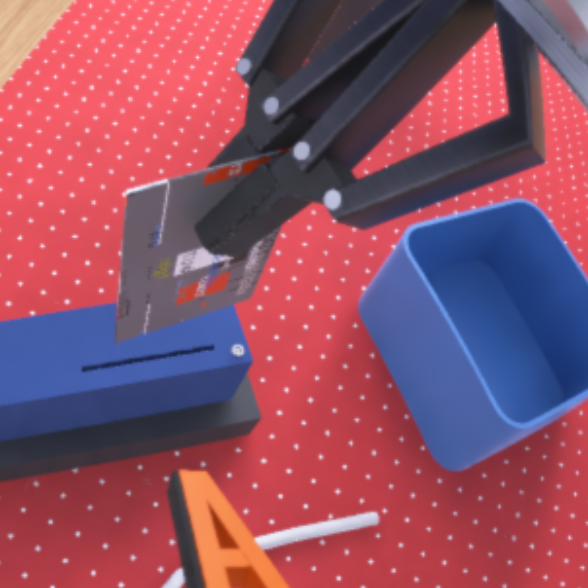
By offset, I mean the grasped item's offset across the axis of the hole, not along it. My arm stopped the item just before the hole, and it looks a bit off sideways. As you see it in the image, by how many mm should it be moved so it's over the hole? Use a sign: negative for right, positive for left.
+8.6 mm
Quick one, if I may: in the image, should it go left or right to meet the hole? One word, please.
left
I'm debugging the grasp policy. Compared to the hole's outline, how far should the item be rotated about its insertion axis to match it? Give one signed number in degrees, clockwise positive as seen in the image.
8°
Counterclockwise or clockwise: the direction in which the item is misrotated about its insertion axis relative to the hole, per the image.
counterclockwise
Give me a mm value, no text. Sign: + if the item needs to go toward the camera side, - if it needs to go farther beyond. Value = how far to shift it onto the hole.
3.1
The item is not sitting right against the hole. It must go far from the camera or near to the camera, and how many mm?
Near to the camera, by 3.1 mm.
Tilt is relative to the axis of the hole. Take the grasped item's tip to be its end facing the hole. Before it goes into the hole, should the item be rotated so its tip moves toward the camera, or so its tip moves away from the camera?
It should be rotated so its tip moves toward the camera.
